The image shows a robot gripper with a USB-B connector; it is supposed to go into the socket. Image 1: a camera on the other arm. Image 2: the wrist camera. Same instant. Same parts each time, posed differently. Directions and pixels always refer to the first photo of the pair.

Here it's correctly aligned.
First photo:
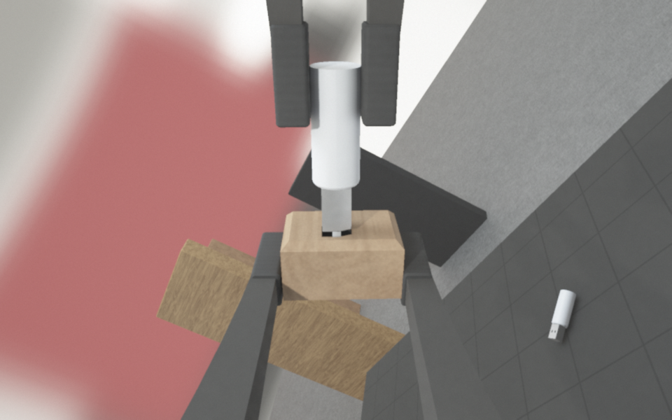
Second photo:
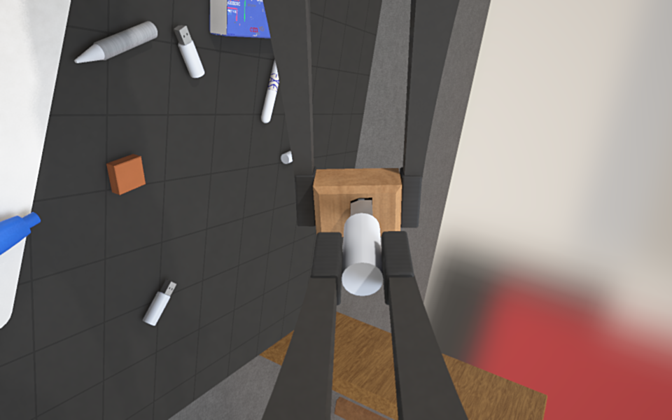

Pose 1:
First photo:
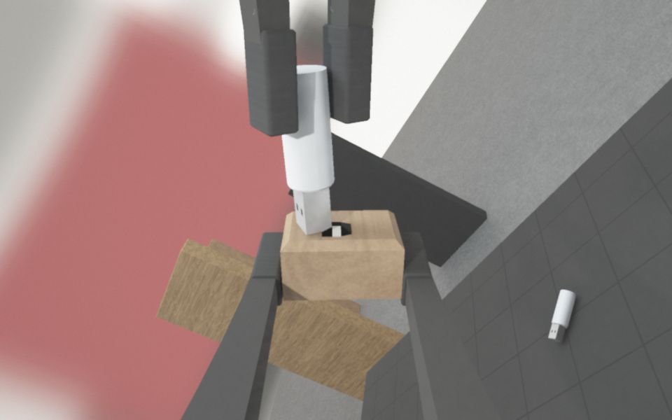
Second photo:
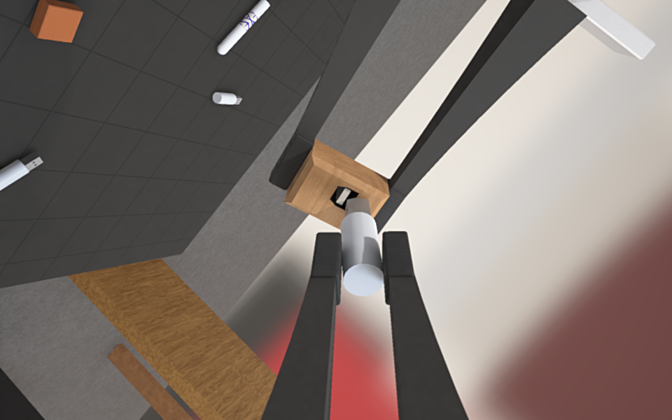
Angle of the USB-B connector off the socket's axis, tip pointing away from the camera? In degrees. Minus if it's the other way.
0
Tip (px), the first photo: (314, 226)
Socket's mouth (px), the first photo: (336, 229)
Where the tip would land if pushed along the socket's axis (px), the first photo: (314, 227)

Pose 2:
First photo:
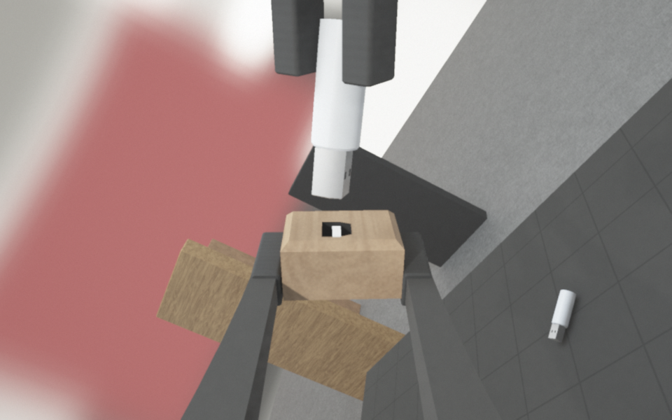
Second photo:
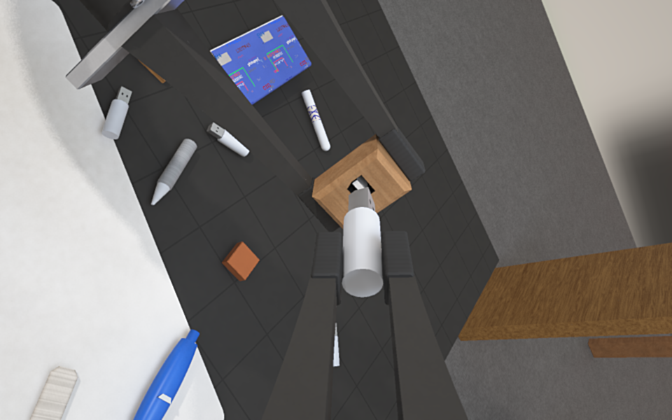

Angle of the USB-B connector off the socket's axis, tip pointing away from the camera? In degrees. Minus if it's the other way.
-6
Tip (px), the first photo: (331, 193)
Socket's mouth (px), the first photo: (336, 229)
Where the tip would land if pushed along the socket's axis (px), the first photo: (331, 231)

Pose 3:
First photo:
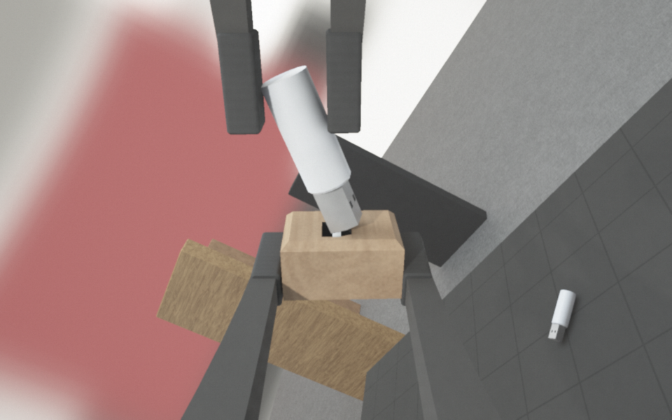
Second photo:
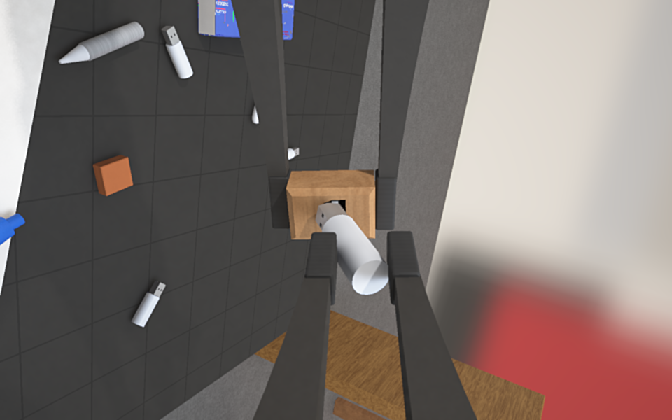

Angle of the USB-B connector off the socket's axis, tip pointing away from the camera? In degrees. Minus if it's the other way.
0
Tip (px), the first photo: (347, 222)
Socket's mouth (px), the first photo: (336, 229)
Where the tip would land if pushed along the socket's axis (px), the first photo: (347, 228)

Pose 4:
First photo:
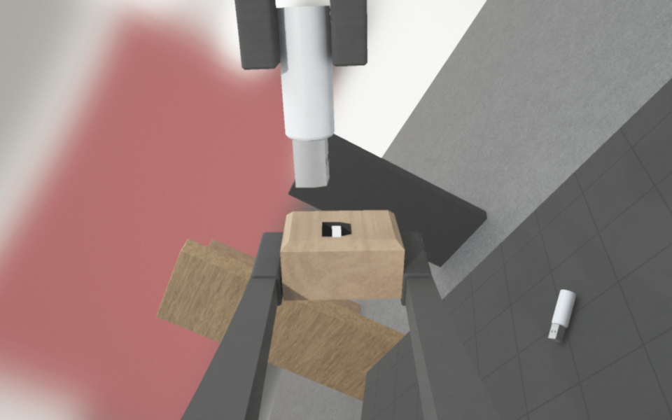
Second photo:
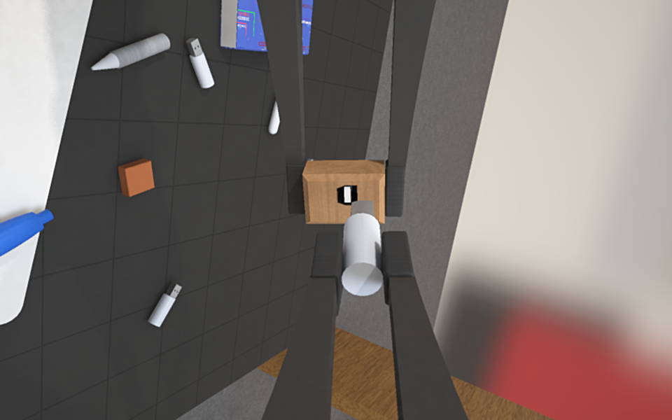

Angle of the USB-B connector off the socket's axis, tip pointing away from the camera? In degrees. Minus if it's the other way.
-3
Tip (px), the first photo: (313, 182)
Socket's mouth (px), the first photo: (336, 229)
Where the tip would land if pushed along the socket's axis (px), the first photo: (314, 230)
